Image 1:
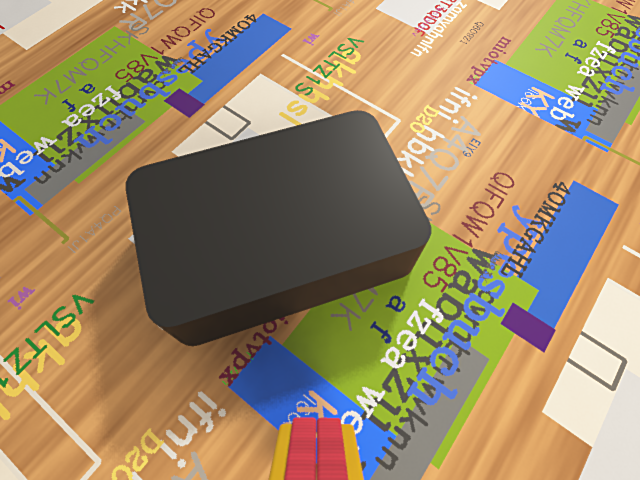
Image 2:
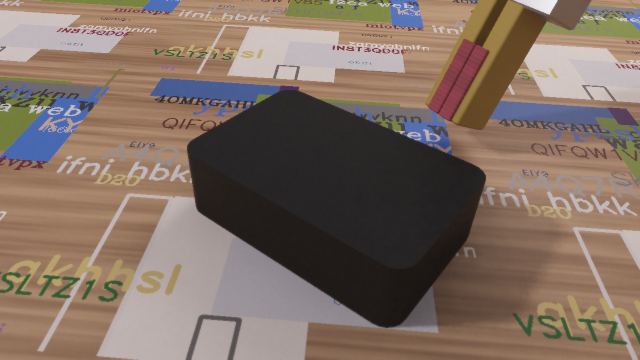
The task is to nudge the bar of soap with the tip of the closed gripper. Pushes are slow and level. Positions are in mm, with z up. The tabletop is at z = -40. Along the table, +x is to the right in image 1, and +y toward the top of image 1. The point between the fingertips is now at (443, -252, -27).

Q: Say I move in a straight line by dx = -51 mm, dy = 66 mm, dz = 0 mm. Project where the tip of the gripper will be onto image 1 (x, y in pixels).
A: (167, 243)

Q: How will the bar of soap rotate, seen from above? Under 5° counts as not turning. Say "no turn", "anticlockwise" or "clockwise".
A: clockwise

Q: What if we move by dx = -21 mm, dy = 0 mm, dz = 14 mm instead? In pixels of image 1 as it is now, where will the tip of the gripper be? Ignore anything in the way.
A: (231, 461)
